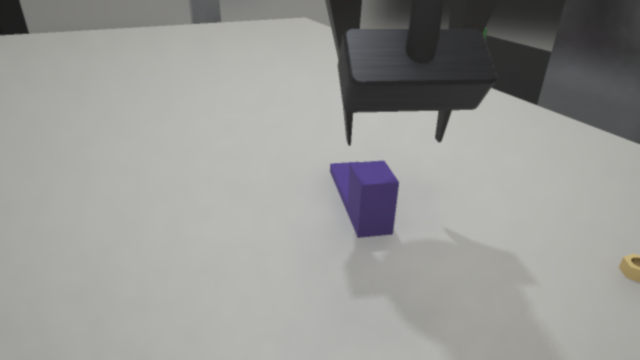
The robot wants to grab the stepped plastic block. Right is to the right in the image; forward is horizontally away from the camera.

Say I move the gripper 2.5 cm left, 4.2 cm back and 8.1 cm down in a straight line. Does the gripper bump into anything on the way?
Yes
